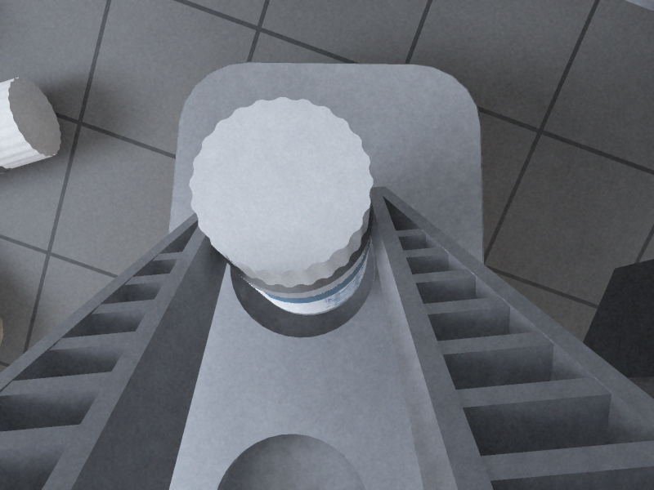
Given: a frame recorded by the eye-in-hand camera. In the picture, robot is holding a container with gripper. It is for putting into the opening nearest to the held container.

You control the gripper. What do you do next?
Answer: It's lined up and straight, so guide it straight in.
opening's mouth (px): (302,264)
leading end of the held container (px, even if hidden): (309,259)
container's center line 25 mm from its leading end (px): (298,230)
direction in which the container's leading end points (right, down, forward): [0.04, 0.20, 0.98]
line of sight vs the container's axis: 11.1°
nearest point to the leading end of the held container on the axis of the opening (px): (300,259)
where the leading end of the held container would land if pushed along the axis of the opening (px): (311,264)
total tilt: 0.1°
